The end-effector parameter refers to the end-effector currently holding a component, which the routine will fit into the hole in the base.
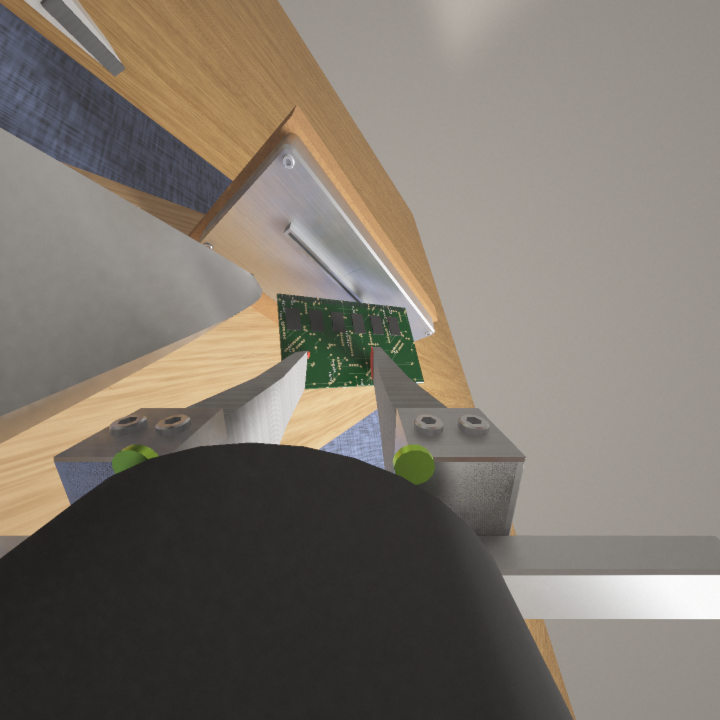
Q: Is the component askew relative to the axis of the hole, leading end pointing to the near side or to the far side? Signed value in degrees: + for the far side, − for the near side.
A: -13

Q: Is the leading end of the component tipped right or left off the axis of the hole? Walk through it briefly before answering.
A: Leading end at (348, 301)
50 mm back along its center line: (360, 372)
If it were straight, that would be at (346, 365)
The difference has a component of 15.4 px right
At about 1.7 px/mm, that's 15.4 / 1.7 = 9.1 mm
Its tail end leans asin(9.1 / 50) = 10° that way, so its leading end points left
Final answer: Left

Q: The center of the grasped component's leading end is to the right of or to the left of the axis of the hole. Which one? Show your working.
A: Leading end at (348, 301), hole at (342, 285)
Gap along the axis ≈ 11.8 mm
Pushed straight in, it lands at (348, 289)
Its miss has a component of 7.0 px right
Scale that way ≈ 1.45 px/mm
Offset = 7.0 / 1.45 = 4.8 mm
Final answer: Right

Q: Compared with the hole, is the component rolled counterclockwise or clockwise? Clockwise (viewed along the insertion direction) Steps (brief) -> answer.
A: Across its leading end, its midline runs from (280, 294) to (402, 307)
Matched to the hole, that would run from (298, 271) to (381, 321)
So it's rolled about 30° counterclockwise
Final answer: Counterclockwise

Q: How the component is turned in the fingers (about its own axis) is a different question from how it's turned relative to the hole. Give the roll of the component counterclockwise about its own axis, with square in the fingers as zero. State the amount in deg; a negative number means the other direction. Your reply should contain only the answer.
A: -25

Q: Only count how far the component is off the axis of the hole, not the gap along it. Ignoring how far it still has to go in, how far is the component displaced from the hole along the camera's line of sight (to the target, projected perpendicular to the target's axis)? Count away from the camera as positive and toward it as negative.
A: +3.2 mm

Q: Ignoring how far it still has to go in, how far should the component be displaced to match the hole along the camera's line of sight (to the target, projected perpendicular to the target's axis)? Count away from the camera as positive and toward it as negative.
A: -3.2 mm
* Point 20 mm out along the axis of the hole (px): (340, 306)
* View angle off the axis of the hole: 41°
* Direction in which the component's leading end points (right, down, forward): [-0.16, -0.93, 0.32]
